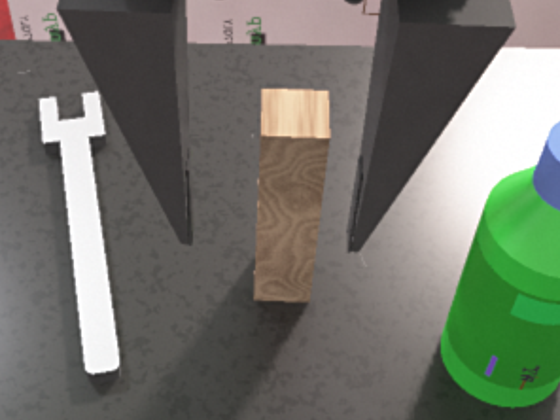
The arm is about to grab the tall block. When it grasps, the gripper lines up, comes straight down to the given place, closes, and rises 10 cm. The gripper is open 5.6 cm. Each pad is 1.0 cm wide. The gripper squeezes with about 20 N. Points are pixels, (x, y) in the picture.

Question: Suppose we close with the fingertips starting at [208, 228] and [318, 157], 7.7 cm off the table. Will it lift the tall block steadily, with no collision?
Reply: No.
